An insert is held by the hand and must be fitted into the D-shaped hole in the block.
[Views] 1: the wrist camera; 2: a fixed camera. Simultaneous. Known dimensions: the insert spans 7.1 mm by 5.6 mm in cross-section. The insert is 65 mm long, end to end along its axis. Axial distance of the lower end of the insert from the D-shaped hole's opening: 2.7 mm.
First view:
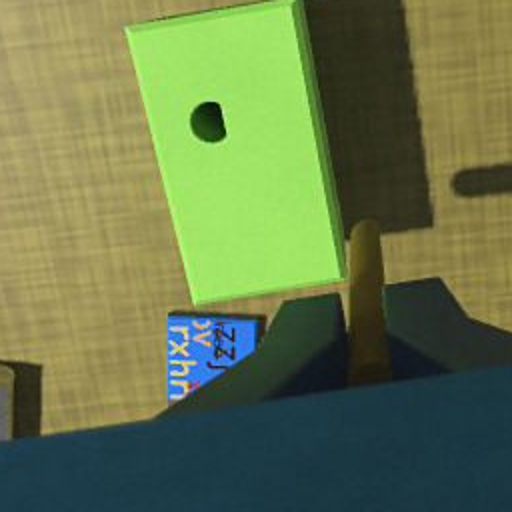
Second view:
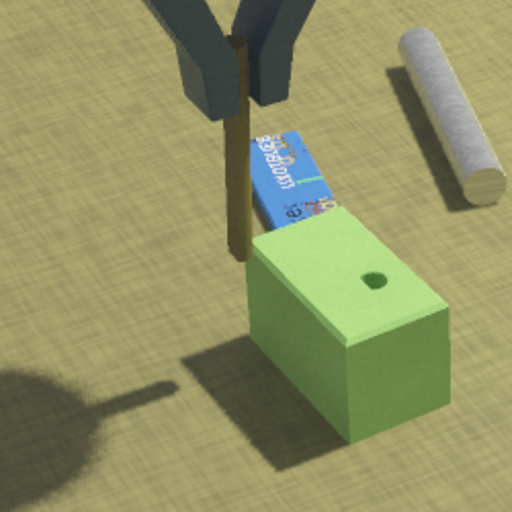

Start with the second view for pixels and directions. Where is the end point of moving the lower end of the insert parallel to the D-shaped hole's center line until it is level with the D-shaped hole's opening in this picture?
(240, 262)

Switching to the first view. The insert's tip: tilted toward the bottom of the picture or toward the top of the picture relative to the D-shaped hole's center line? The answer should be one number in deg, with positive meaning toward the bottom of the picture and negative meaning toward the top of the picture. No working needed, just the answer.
1

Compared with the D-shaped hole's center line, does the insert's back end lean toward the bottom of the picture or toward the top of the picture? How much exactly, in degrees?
up, 1 degree

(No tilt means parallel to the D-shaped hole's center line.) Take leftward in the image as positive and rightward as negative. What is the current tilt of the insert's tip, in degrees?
-2°

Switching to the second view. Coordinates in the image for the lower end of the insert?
(240, 254)

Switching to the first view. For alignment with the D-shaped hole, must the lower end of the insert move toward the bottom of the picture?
no

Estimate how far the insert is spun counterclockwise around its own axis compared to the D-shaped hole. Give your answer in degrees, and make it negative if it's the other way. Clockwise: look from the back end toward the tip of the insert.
0

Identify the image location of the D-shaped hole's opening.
(211, 122)

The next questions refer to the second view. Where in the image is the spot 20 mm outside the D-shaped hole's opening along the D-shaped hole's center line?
(370, 217)

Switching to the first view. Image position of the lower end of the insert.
(369, 237)

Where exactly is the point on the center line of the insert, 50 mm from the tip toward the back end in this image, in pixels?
(374, 339)

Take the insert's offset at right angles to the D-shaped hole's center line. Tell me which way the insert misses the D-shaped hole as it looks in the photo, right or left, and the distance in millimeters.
Right, 29.1 millimeters

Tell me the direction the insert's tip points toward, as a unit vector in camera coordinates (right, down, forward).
[0.00, -0.32, 0.95]

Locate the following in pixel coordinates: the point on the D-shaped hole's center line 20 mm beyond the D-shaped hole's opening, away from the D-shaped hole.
(195, 142)

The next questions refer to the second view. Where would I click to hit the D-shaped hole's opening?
(372, 280)

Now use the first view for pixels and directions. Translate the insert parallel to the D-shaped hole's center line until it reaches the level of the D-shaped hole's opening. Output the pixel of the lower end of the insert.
(368, 233)

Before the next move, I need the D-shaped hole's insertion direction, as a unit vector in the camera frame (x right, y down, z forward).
[-0.04, -0.33, 0.94]

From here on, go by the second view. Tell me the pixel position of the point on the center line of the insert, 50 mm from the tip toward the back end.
(234, 93)
